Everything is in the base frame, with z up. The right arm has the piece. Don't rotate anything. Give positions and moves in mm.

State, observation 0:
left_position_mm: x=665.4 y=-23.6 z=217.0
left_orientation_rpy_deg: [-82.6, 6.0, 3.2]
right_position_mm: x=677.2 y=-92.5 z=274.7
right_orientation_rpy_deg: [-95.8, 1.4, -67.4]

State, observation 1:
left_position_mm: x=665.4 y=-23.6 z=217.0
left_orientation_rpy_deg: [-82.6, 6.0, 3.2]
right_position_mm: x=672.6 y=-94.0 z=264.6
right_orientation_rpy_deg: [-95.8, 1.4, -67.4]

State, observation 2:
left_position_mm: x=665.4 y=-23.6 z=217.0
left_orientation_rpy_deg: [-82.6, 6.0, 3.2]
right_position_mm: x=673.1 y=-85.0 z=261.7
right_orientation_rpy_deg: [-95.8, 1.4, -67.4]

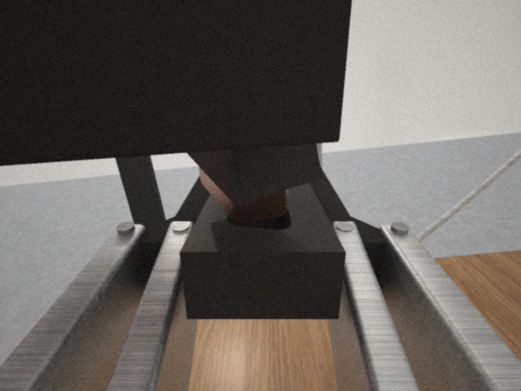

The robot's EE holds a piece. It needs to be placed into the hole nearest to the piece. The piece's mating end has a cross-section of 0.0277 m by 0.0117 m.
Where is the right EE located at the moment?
x=673.1 y=-85.0 z=261.7
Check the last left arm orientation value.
[-82.6, 6.0, 3.2]
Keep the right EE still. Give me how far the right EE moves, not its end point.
x=0.0 y=0.0 z=0.0
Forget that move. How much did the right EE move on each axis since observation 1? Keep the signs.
x=0.5 y=9.0 z=-2.9
